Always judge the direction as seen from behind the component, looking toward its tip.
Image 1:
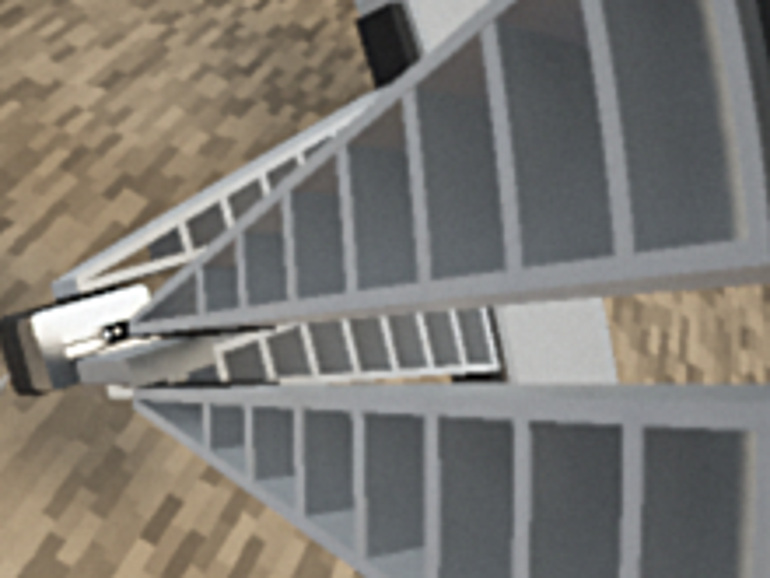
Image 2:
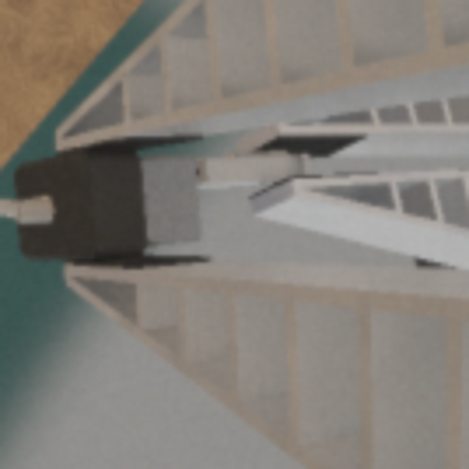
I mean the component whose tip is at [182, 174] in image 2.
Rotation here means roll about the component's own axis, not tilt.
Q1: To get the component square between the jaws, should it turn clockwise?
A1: Yes
